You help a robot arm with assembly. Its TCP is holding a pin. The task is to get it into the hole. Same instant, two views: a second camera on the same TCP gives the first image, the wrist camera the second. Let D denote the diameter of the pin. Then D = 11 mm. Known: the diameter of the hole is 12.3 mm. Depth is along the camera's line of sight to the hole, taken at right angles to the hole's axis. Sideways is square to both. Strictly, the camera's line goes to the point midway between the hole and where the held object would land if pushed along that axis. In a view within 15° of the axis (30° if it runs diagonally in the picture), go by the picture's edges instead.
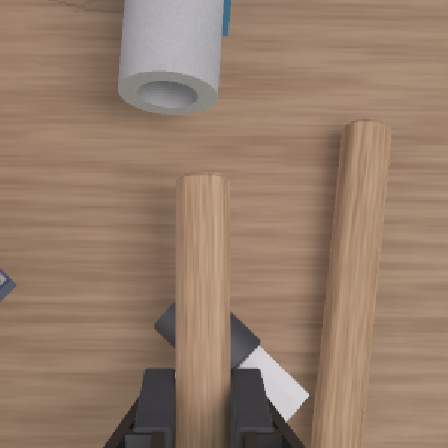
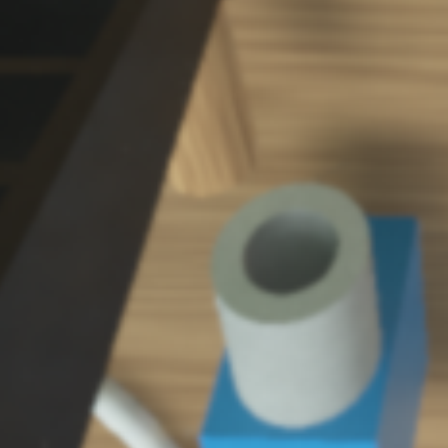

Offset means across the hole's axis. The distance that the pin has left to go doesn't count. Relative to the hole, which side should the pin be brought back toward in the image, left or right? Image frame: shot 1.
Left
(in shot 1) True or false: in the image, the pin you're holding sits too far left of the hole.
False
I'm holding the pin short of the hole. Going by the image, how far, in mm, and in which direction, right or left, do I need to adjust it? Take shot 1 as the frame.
8.2 mm, left
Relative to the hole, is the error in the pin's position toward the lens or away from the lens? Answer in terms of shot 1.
Away from the lens
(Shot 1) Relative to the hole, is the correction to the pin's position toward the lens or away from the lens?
Toward the lens
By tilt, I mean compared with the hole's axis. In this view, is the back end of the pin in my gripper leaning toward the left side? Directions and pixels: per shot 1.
No
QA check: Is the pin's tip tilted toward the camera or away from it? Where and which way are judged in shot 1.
The tip is tilted 3° toward the camera.
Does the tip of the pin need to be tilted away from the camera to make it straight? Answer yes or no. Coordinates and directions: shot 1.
yes
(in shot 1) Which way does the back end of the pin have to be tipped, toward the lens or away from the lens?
Toward the lens
